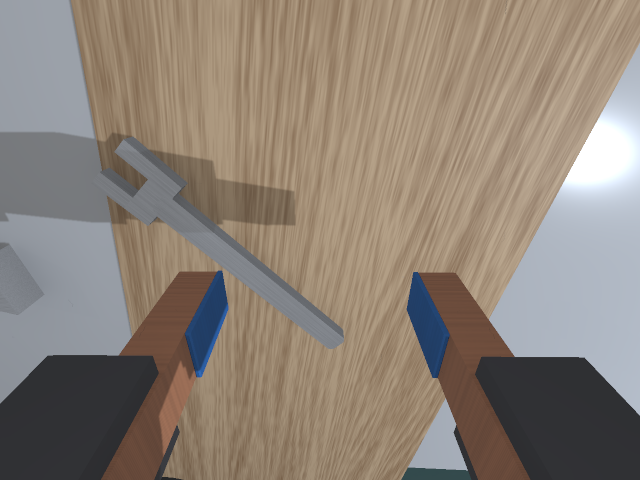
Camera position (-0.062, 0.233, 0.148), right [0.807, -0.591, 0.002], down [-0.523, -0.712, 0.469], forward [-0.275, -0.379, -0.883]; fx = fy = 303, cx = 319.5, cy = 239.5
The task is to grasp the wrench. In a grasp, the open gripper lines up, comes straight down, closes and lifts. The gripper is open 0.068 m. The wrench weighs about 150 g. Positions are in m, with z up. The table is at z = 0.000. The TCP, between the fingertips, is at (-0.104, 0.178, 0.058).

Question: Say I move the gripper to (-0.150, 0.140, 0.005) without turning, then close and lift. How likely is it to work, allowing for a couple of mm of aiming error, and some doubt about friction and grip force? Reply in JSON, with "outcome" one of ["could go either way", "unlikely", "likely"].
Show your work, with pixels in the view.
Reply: Open fingertips: (237, 312) and (349, 313)
Their height above the table: 0.005 m
Way in: clear.
The fingers overlap it by 0.003 m from their tips.
Width at the pads: 0.032 m
Once gripped, the pads press on it head-on.
Weight: about 150 g
Center of mass: (232, 256), 0.055 m horizontally from the middle of where it's gripped
The pads can hold that.
Answer: {"outcome": "likely"}

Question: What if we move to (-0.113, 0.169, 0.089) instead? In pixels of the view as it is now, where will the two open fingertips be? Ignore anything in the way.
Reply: (195, 388) and (423, 388)

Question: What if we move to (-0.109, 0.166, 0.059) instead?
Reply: (236, 319) and (413, 320)

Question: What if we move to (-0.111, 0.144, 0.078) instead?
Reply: (262, 394) and (451, 395)
